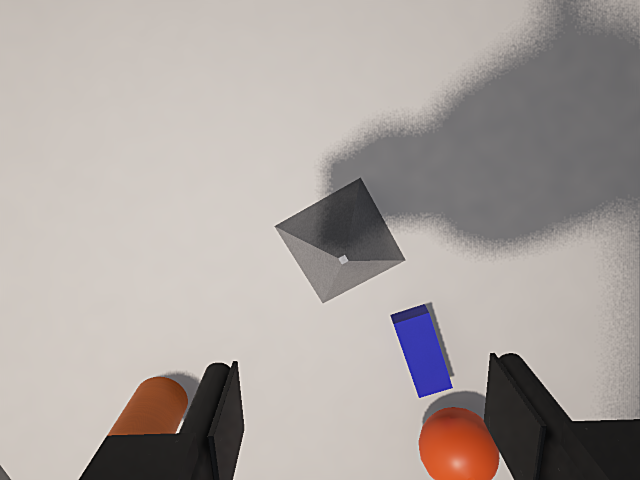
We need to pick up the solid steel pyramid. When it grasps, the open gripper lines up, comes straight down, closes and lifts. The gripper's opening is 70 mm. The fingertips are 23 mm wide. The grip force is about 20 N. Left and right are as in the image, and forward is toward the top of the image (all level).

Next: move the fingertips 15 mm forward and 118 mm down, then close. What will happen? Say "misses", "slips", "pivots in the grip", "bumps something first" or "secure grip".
slips

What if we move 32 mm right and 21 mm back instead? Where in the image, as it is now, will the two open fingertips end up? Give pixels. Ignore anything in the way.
(352, 453) and (585, 446)

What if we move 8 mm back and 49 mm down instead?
(263, 332) and (438, 327)

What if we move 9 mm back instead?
(243, 421) and (482, 413)

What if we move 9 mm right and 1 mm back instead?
(271, 398) and (516, 391)

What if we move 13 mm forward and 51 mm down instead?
(262, 284) and (441, 278)
